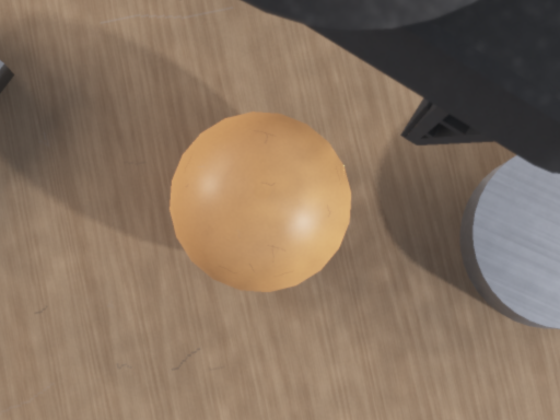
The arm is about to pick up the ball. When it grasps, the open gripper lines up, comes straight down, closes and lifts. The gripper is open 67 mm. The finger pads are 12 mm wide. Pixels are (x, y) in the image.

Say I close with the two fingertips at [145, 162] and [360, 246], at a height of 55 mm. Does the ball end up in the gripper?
No
